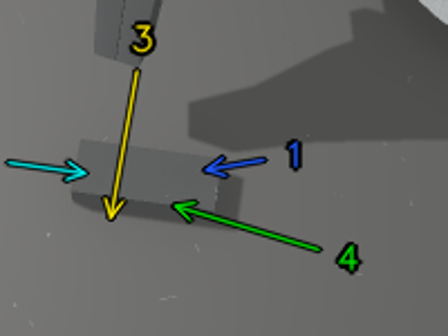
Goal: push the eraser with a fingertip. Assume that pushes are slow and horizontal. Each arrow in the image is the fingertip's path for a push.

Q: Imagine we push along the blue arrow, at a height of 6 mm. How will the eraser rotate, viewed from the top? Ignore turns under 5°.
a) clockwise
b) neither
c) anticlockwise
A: b
